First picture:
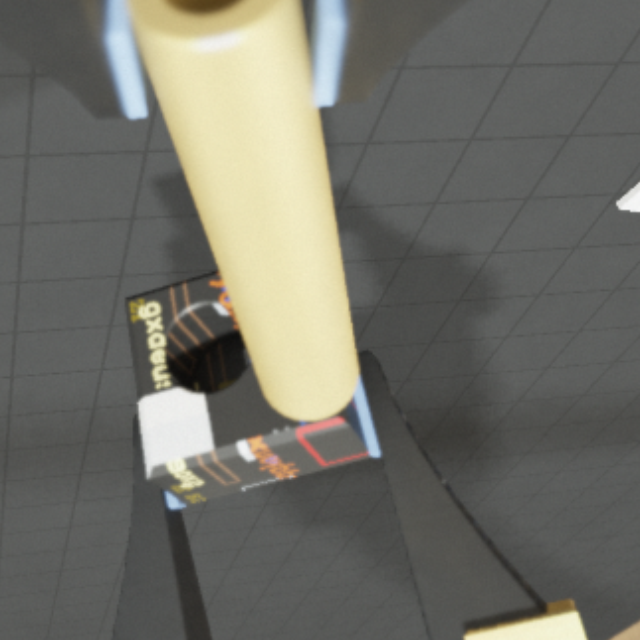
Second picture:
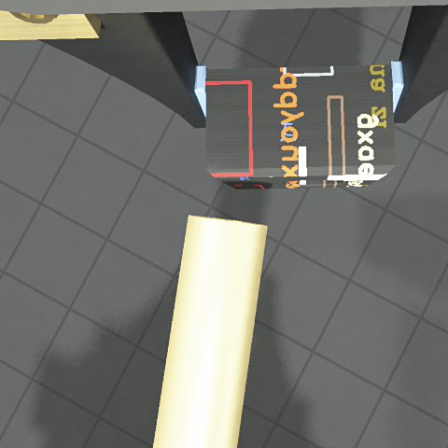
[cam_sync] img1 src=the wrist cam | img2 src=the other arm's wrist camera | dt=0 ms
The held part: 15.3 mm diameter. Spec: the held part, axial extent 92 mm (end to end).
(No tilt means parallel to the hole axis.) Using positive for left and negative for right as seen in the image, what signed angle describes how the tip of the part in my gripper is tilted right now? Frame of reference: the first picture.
8.7°
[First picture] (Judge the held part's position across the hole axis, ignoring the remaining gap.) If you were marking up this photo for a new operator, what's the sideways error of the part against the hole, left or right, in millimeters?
Right, 19.2 mm
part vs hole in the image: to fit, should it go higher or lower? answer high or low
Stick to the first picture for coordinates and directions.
high
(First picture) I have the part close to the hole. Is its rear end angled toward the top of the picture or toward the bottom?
Top
